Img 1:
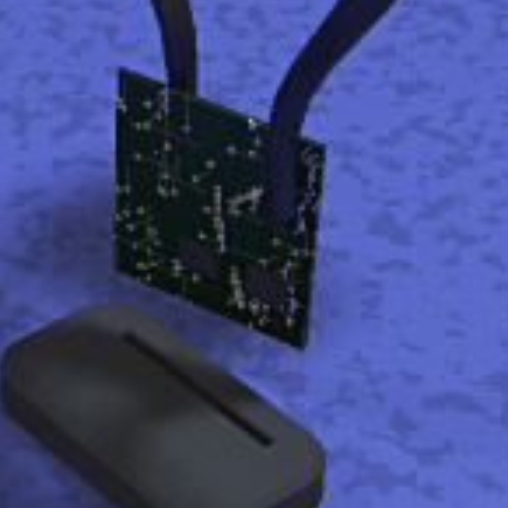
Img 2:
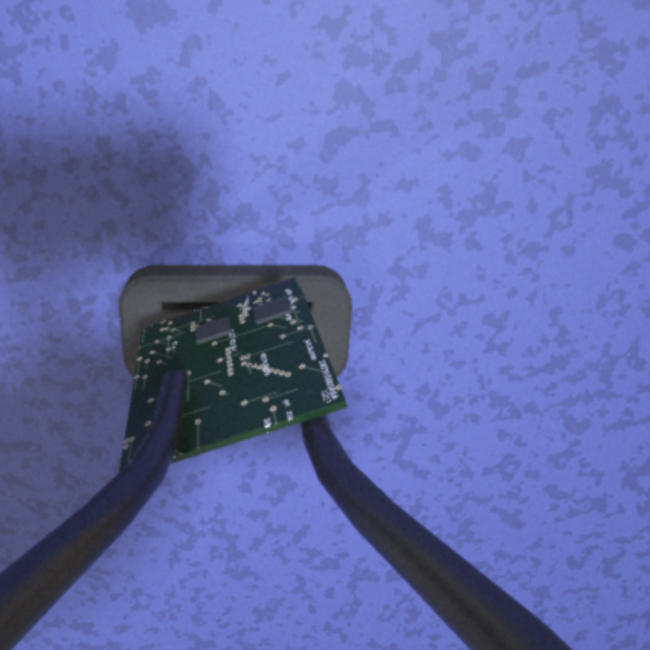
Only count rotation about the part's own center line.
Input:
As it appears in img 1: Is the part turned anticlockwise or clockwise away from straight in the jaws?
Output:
Anticlockwise
